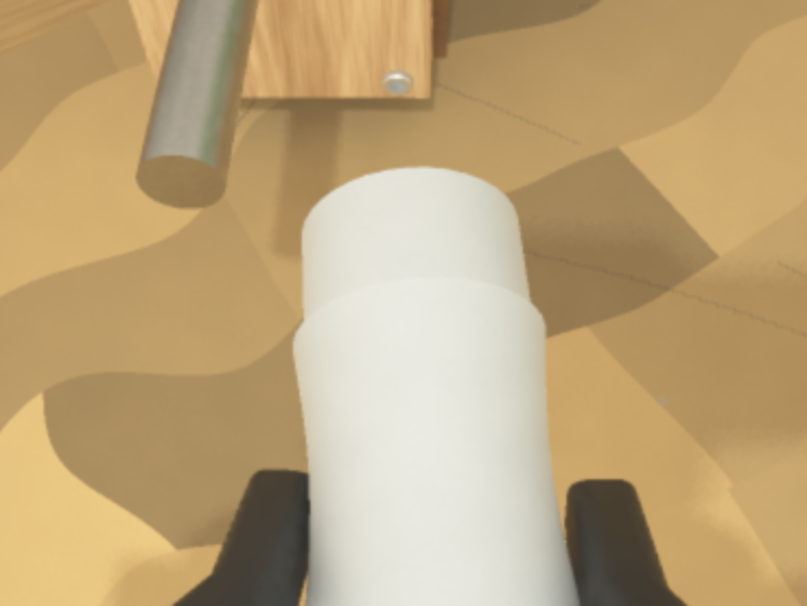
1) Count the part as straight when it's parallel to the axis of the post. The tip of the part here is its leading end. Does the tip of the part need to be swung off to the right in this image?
Yes.
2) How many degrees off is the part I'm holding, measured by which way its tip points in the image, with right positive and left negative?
-6°
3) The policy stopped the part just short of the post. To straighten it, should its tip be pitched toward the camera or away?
Its tip should be pitched toward the camera.
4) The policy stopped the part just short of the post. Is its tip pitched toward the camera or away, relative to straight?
Its tip is pitched away from the camera.
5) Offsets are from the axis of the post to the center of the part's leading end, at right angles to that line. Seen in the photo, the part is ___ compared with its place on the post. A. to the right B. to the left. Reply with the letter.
A
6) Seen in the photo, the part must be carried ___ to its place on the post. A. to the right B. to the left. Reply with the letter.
B
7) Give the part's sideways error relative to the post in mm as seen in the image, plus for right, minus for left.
+22.7 mm
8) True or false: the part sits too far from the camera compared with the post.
False
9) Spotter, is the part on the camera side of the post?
Yes
